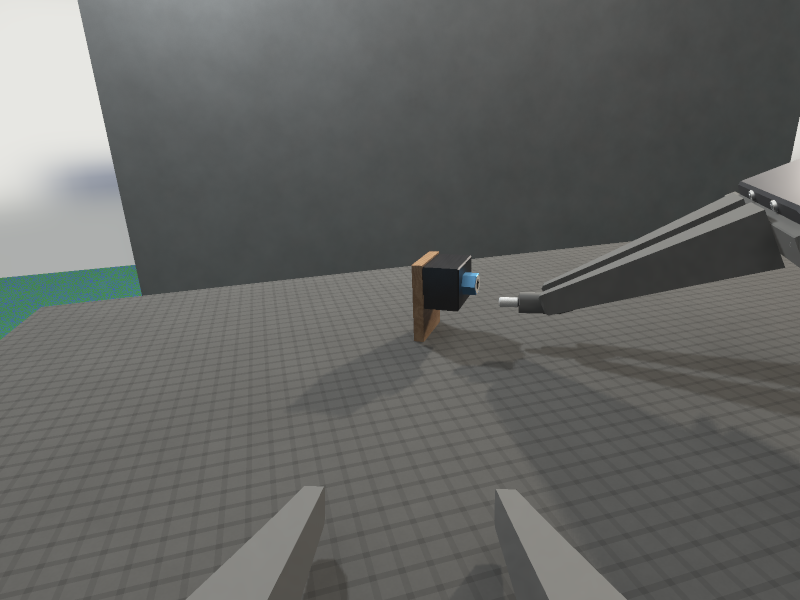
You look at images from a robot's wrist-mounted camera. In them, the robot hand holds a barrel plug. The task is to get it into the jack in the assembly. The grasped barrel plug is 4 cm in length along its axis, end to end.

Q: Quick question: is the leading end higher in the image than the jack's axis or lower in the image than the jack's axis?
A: Lower

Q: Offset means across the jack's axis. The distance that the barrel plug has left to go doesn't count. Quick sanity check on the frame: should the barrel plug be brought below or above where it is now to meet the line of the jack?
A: Above

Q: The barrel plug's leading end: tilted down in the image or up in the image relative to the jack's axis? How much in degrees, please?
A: Down, 3°

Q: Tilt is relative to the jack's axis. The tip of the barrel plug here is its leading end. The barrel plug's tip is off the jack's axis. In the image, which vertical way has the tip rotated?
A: Down

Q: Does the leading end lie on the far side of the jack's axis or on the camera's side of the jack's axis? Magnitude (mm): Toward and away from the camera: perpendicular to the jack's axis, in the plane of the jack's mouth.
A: Can't tell exactly from this view: probably between 2.0 mm to the camera's side and 11.0 mm to the far side. I'd look again from closer, or from another side.

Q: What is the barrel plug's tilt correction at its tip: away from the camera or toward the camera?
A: The tip needs 9° away from the camera.

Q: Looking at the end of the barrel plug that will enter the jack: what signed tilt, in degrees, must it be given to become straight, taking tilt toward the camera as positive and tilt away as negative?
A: -9°

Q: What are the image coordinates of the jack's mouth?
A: [477, 284]

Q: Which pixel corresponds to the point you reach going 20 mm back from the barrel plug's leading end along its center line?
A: [535, 302]

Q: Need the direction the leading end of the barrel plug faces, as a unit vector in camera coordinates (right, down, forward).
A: [-0.98, -0.03, 0.19]

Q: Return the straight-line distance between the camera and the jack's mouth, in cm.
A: 28.3 cm

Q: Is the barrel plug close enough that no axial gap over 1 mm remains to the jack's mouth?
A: No

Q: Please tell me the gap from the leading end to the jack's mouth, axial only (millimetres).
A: 12.0 mm

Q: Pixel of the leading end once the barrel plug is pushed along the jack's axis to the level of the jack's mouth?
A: [477, 300]

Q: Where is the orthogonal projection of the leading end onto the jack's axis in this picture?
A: [498, 285]
